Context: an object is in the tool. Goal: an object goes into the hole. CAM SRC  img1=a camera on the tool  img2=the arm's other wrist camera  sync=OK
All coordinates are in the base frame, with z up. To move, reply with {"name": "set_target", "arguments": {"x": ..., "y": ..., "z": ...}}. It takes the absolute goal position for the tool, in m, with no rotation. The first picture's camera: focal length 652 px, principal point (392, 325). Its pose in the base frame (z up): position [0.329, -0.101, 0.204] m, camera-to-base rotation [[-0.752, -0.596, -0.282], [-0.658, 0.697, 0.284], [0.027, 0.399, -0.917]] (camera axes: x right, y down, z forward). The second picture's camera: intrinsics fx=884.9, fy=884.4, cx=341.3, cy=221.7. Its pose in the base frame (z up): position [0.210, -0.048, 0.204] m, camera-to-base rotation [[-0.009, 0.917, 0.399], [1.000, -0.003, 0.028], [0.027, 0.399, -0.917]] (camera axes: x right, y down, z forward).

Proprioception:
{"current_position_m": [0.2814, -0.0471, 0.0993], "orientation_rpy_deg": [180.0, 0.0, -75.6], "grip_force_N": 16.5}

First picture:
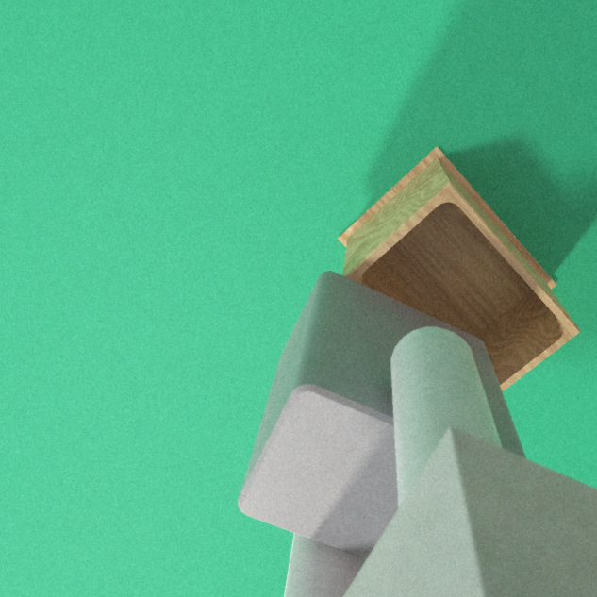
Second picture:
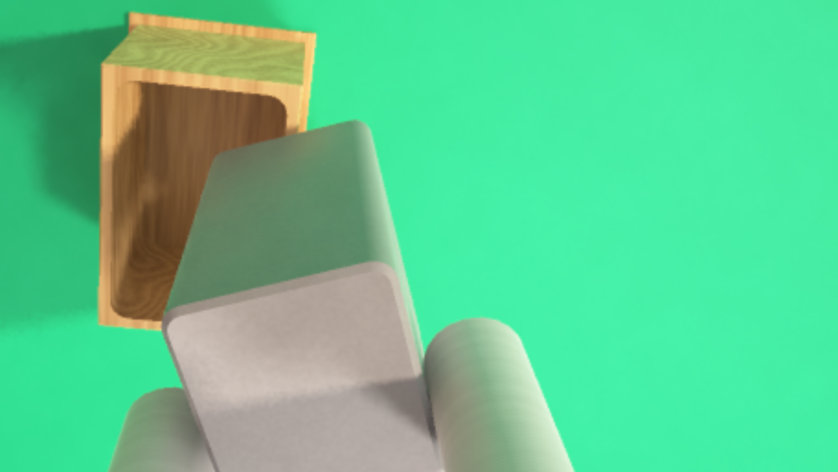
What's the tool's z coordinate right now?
0.0993 m
